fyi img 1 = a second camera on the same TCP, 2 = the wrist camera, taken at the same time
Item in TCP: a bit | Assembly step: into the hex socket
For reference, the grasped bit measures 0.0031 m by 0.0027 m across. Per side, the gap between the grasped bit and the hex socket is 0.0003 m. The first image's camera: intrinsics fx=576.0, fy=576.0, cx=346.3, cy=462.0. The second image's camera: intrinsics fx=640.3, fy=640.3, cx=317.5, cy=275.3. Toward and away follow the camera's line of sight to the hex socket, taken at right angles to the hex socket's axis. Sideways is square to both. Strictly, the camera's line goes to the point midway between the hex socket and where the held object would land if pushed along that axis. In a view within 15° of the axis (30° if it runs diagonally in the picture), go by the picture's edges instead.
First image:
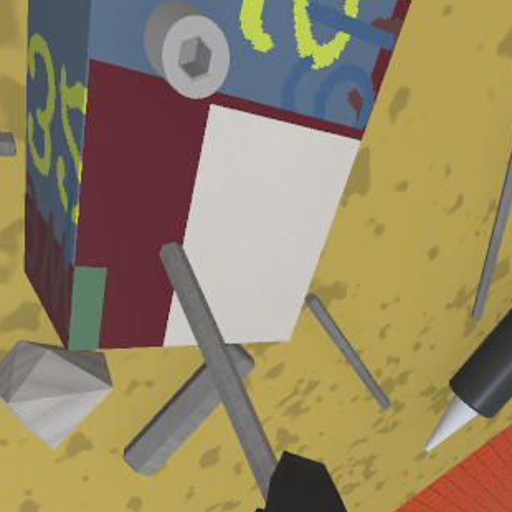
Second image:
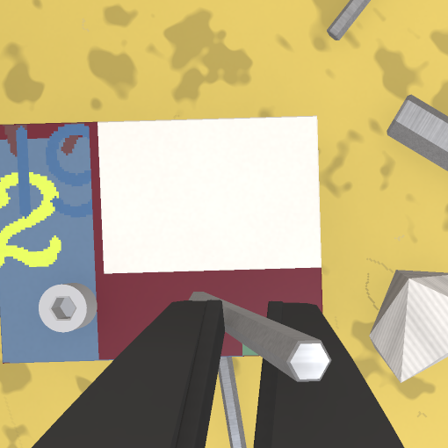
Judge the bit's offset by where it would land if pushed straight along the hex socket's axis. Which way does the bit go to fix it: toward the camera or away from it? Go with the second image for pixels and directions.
Away from the camera, 20.3 mm.
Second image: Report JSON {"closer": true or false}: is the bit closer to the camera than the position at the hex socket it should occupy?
{"closer": true}
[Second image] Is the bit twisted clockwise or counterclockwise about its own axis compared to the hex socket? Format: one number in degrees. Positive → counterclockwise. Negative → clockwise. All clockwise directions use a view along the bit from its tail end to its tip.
-3
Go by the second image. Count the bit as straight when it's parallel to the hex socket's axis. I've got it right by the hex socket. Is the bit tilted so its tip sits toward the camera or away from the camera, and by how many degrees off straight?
Tip away from the camera, 17°
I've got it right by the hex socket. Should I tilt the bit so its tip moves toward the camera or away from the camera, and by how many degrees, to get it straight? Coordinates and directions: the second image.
Tip toward the camera, 17°
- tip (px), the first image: [170, 249]
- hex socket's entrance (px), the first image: [196, 58]
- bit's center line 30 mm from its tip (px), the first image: [261, 457]
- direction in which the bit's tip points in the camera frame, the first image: [-0.42, -0.87, 0.26]
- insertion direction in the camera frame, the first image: [-0.55, -0.69, 0.47]
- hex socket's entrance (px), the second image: [62, 308]
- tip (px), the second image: [198, 300]
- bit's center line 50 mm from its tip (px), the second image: [277, 343]
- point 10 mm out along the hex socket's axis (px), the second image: [33, 315]
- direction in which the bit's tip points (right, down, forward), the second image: [-0.30, -0.03, 0.95]
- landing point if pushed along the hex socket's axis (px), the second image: [198, 300]
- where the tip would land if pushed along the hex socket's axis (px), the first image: [168, 247]
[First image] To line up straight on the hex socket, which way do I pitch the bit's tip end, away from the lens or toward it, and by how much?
Away from the lens, 10°
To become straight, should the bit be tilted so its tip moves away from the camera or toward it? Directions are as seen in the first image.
It should be tilted so its tip moves away from the camera.
